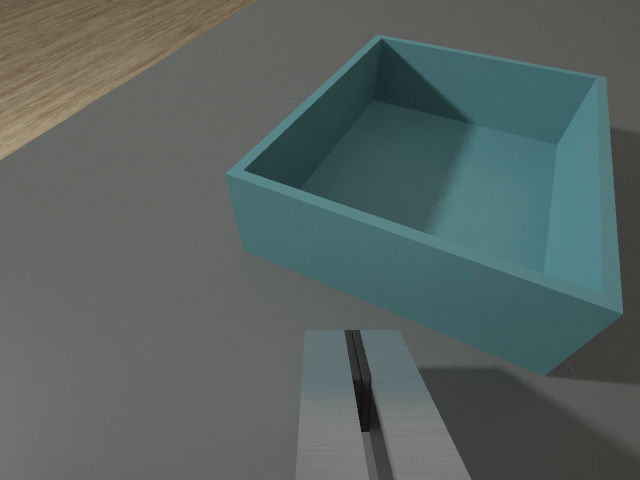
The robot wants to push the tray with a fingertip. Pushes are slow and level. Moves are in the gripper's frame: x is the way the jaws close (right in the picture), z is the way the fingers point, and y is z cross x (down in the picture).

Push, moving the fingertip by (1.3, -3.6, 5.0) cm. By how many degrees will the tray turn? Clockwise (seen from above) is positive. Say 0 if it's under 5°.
7

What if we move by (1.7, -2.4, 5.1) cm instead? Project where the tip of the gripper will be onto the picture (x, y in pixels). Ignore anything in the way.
(381, 233)

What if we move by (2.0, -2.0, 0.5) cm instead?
(420, 279)

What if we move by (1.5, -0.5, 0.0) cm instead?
(406, 335)

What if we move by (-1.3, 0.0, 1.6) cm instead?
(304, 326)

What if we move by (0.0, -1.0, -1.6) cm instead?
(358, 350)

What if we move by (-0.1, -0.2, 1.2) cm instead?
(344, 325)
